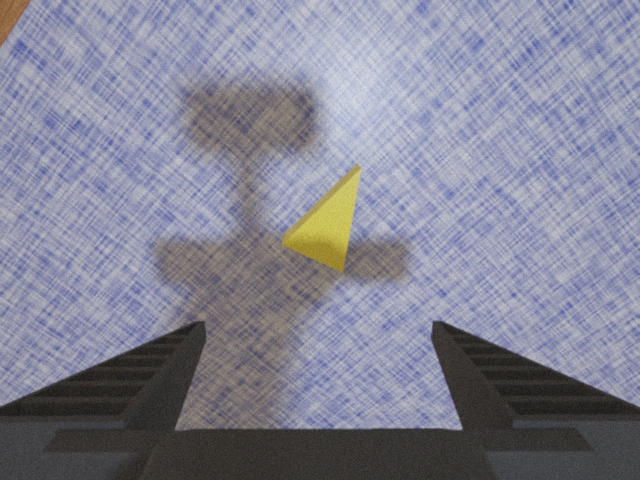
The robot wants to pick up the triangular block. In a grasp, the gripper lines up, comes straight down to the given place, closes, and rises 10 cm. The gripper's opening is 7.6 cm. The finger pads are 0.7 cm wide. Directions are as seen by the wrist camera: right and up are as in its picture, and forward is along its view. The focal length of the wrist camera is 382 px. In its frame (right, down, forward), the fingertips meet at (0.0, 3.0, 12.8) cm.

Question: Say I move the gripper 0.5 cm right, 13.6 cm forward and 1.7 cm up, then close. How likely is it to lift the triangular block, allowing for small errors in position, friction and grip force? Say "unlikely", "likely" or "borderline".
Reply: borderline
